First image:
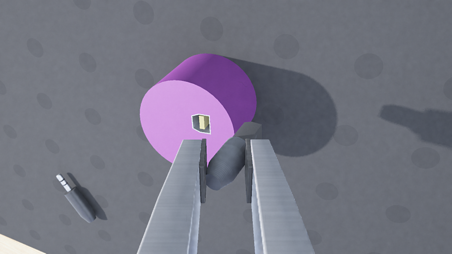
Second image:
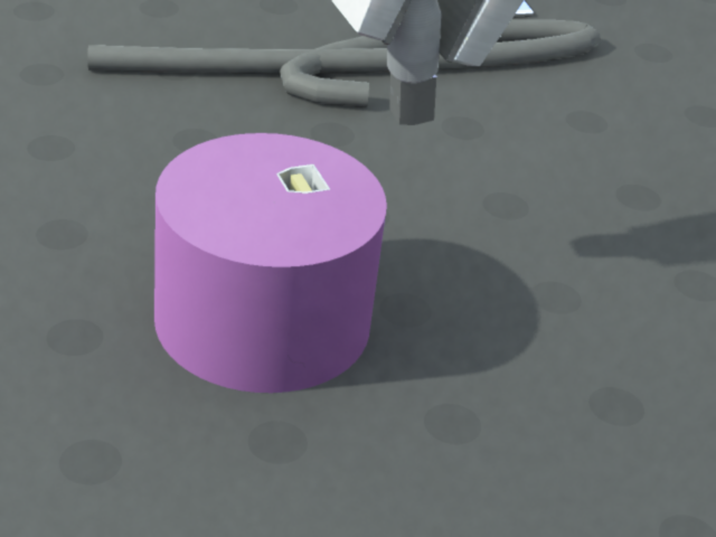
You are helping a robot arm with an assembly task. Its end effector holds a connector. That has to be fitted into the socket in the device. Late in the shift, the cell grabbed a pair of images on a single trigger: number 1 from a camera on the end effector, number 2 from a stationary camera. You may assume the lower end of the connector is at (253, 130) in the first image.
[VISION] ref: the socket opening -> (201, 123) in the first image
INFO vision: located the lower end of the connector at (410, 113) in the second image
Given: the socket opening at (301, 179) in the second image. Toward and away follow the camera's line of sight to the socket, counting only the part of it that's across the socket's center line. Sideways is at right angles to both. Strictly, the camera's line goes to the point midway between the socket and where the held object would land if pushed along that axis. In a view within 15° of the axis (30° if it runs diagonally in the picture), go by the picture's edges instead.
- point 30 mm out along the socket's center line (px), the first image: (168, 162)
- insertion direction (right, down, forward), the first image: [0.35, -0.49, 0.80]
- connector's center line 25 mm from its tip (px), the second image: (414, 14)
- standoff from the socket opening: 8.3 mm
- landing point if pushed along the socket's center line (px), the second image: (406, 146)
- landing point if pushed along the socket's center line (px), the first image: (259, 119)

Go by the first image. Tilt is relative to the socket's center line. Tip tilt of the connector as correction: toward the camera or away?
As correction, the tip should be tilted 8.9° away from the camera.

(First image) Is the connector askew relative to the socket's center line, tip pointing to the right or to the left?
right

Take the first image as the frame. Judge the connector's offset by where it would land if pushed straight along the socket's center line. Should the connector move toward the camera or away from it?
away

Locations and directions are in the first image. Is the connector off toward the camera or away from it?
toward

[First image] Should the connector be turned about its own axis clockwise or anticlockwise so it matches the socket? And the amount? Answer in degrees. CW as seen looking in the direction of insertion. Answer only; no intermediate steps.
anticlockwise, 1.7°

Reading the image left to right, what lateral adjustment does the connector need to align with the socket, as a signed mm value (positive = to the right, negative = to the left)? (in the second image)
-20.7 mm

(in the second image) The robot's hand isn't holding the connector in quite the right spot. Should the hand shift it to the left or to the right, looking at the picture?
It should shift it to the left.
